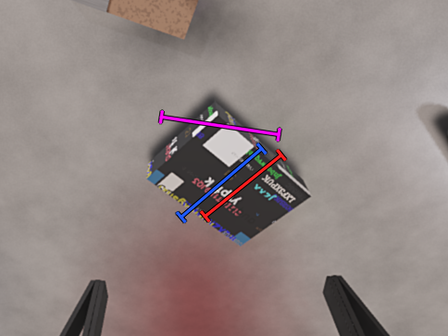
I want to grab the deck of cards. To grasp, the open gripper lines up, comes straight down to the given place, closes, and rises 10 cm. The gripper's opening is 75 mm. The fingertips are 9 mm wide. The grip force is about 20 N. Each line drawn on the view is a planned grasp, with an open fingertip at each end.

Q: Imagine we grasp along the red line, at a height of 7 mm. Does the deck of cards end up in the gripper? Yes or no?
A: Yes
